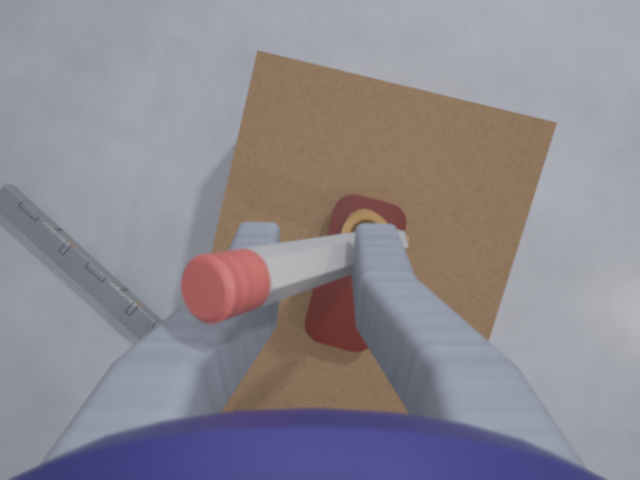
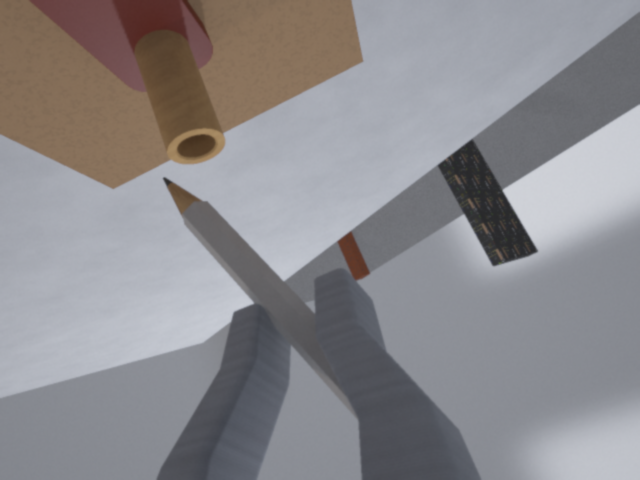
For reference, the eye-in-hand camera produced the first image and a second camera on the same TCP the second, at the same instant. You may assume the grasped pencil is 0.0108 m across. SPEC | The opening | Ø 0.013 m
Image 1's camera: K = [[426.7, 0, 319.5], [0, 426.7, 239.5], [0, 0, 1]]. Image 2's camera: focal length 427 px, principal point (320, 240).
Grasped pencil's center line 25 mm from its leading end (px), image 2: (205, 222)
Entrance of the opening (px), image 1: (366, 236)
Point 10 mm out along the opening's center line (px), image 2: (206, 172)
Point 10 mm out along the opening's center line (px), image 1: (366, 239)
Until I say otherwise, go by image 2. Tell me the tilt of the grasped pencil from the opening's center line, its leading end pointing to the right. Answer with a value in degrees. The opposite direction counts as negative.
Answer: -19
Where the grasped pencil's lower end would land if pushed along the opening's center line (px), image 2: (162, 172)
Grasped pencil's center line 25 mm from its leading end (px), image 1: (388, 243)
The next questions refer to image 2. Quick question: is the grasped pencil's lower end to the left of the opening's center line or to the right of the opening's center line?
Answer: Left
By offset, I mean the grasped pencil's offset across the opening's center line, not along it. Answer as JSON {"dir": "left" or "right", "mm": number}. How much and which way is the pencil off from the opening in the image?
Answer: {"dir": "left", "mm": 14}
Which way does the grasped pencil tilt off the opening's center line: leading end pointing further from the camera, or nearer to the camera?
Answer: Further
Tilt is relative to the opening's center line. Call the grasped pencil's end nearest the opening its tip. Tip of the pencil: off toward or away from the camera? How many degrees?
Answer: Away, 13°
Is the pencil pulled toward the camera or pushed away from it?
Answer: pushed
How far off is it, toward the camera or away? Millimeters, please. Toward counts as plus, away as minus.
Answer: -9 mm
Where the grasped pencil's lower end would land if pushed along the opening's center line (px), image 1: (408, 237)
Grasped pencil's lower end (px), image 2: (164, 178)
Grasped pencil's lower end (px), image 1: (409, 238)
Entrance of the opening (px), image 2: (197, 147)
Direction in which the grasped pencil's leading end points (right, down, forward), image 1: [0.46, -0.07, 0.88]
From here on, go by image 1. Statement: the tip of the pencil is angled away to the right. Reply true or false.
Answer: true
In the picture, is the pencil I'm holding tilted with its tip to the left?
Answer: No
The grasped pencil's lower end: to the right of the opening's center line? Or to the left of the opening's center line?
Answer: Right
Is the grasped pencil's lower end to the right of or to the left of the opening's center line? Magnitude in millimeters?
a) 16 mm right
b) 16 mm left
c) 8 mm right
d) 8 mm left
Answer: a
